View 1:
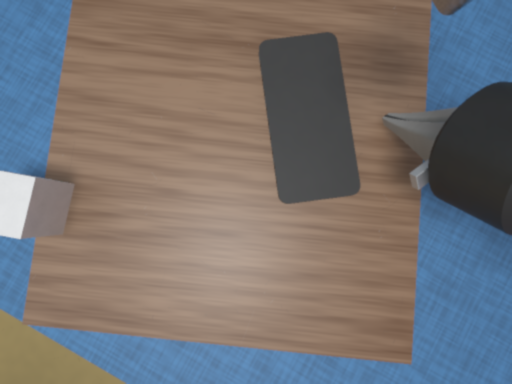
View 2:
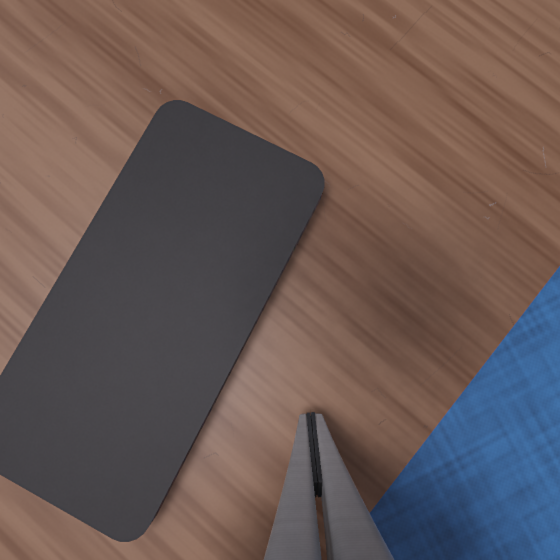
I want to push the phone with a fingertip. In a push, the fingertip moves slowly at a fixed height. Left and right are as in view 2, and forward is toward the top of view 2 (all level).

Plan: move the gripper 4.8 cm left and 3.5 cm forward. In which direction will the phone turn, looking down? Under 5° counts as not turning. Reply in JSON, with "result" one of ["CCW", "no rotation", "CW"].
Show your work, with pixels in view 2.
The push goes from [310, 419] to [174, 318].
In view 2, it goes mostly left.
The center of mass is at [156, 305].
The push's line passes through the center of mass.
Pushing left, through the center of mass, slides it with almost no turn.
Answer: {"result": "no rotation"}

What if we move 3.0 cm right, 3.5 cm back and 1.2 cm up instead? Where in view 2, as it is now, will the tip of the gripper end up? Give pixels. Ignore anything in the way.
[412, 549]
